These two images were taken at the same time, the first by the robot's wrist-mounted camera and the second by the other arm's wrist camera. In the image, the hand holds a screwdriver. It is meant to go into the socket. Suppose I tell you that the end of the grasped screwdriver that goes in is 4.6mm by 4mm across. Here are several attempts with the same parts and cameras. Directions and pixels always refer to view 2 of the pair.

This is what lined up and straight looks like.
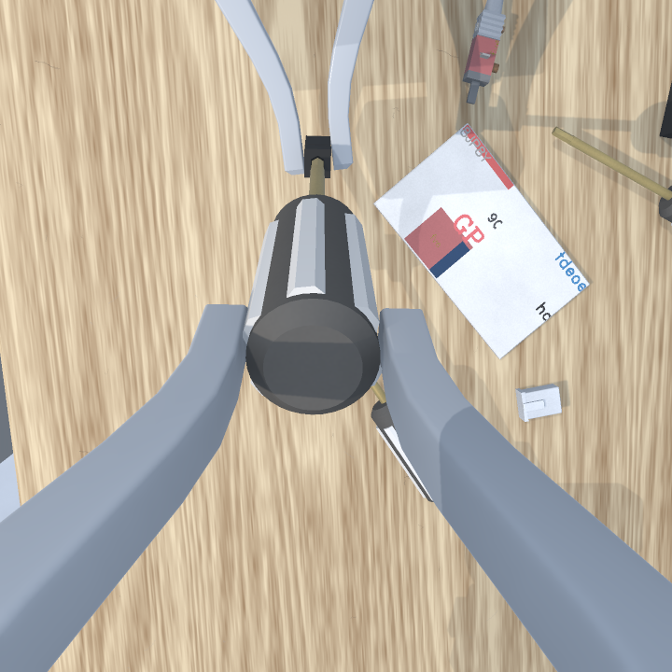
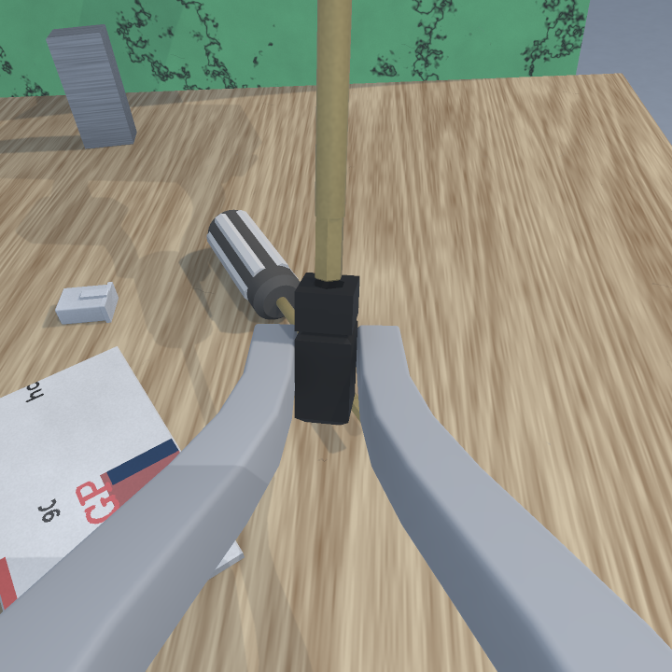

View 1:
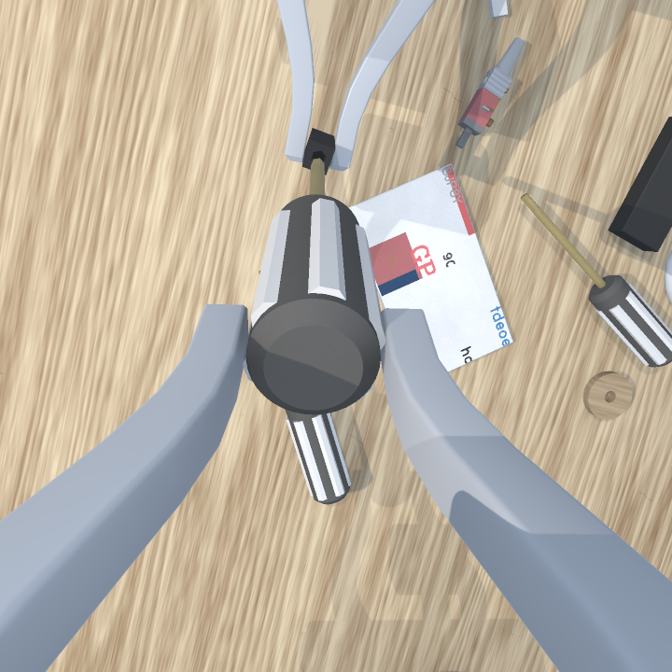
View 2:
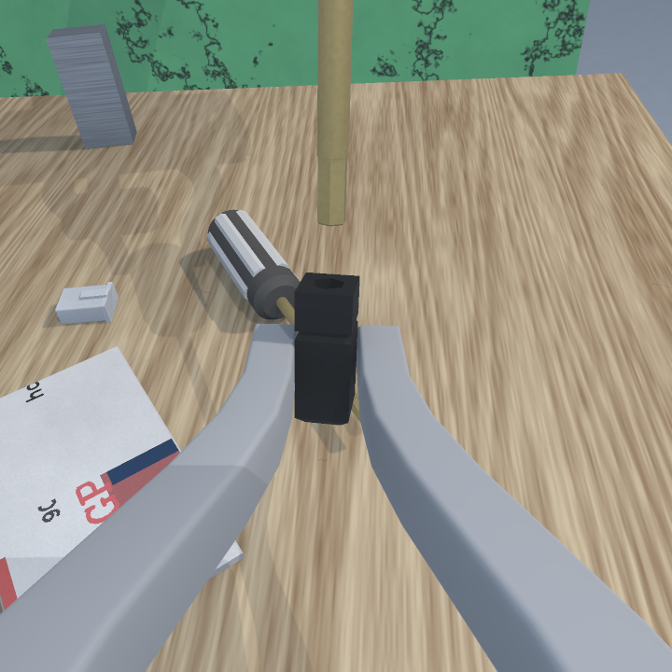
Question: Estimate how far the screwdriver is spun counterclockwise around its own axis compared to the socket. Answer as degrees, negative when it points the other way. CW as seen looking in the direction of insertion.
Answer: 0.0

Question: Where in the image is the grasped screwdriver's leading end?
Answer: [331, 223]

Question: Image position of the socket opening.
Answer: [328, 283]

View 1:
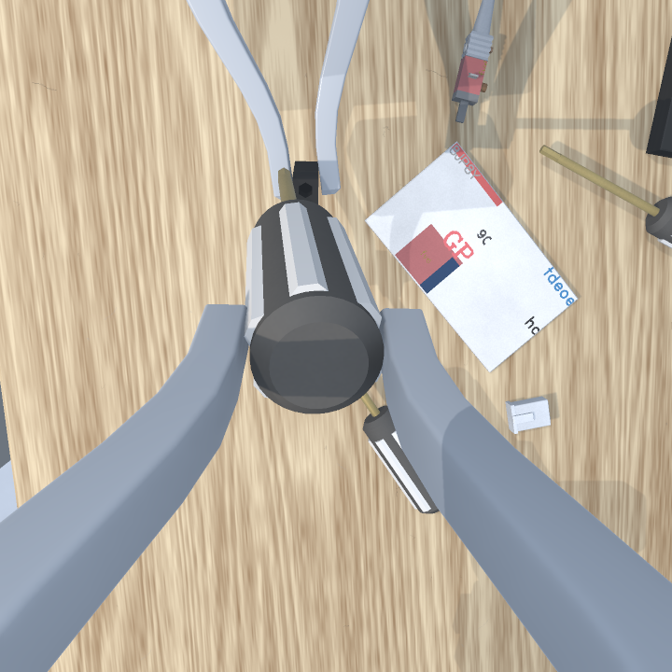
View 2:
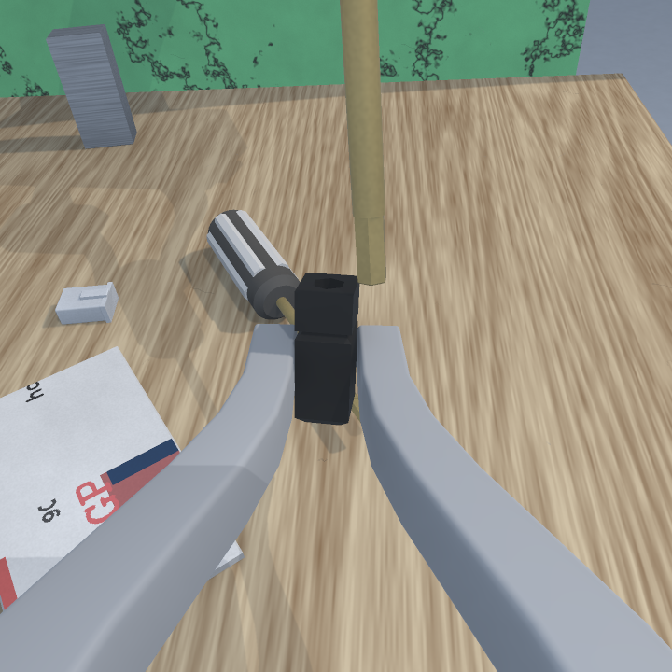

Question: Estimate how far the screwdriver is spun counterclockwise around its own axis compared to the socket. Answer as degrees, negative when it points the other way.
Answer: -0.1

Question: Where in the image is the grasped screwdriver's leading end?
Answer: [372, 281]

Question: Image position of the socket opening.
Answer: [328, 283]

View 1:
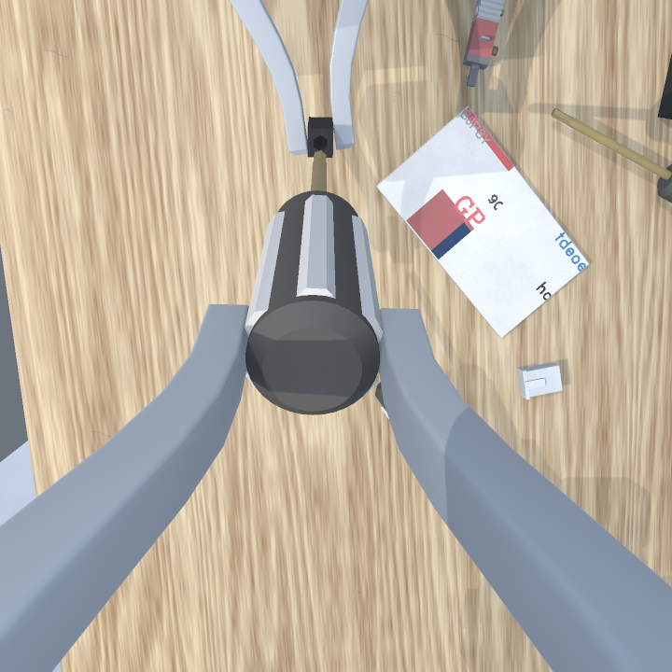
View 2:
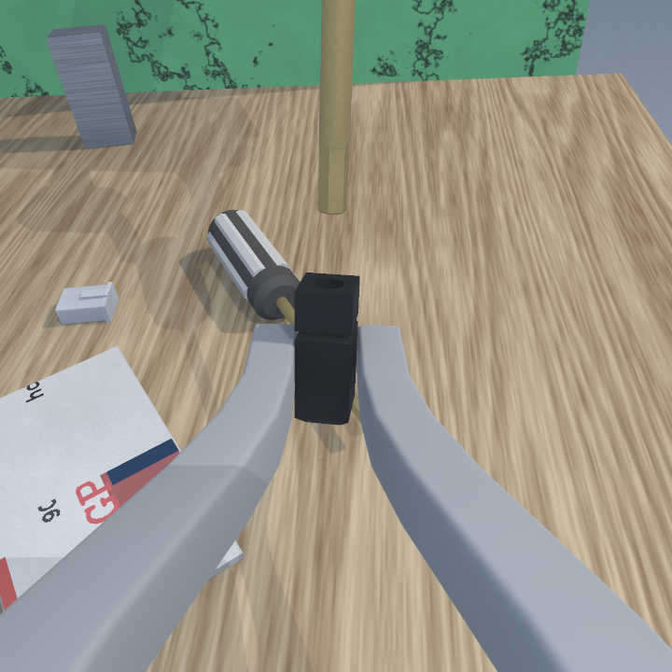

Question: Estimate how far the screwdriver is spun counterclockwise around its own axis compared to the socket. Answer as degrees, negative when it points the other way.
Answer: -9.8

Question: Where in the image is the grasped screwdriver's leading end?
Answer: [332, 212]

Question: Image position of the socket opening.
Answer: [328, 283]
